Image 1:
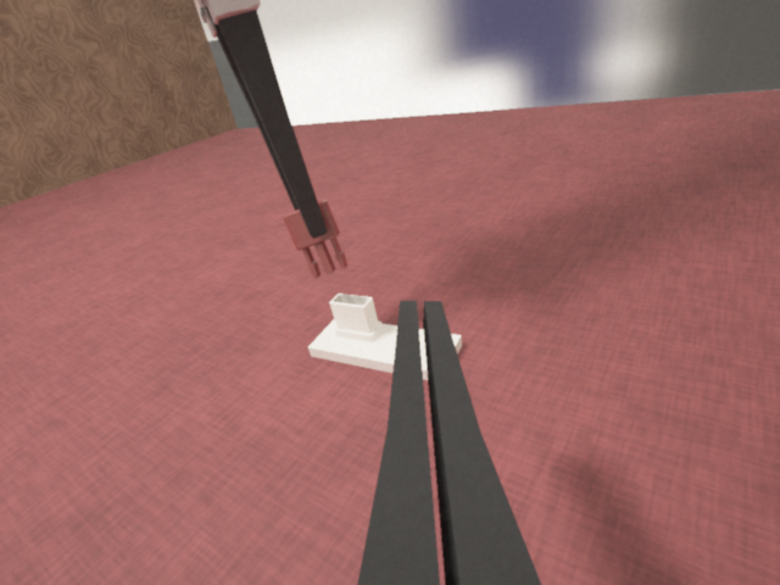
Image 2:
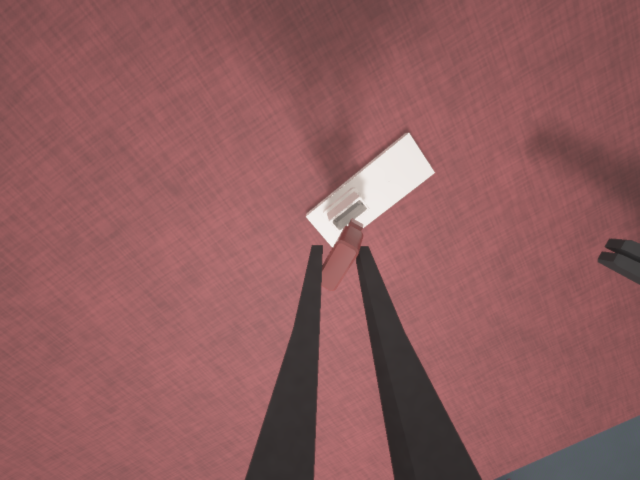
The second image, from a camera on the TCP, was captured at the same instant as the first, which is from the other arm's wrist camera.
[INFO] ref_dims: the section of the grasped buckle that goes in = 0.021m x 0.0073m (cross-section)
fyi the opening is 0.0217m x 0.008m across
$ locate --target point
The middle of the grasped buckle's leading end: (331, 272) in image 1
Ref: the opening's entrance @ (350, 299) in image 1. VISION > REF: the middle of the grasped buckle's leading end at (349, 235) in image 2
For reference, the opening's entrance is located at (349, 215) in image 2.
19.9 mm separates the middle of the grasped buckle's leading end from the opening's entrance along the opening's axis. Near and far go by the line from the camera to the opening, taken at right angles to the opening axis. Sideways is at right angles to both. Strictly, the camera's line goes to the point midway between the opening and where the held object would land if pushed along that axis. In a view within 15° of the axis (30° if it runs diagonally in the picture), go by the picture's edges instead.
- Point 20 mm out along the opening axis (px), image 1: (342, 270)
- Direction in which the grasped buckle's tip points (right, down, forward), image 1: [0.35, 0.90, 0.25]
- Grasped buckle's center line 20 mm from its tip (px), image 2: (343, 250)
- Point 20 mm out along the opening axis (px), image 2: (355, 224)
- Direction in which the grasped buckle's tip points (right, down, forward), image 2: [0.25, -0.38, 0.89]
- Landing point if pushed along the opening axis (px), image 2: (344, 224)
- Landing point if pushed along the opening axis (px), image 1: (339, 301)
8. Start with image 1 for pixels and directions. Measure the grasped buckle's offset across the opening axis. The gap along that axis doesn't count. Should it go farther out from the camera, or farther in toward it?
Farther in toward the camera, 2 mm.
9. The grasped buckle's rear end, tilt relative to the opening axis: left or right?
Left
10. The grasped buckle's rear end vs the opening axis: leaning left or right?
Left
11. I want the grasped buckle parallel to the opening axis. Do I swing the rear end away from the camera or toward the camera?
Toward
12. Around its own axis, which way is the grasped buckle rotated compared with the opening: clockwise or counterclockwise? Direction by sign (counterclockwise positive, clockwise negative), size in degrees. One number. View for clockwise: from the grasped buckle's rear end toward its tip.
+25
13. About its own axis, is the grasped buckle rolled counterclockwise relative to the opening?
Yes
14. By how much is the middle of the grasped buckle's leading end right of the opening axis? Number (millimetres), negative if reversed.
-6
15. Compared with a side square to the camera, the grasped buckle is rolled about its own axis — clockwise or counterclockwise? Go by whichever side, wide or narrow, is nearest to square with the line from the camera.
Clockwise
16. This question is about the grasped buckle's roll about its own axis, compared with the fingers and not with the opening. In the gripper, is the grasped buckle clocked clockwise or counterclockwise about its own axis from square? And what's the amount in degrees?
25° clockwise
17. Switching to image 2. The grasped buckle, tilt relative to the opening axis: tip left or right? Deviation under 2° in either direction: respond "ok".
Right
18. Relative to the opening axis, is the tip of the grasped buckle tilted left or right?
Right
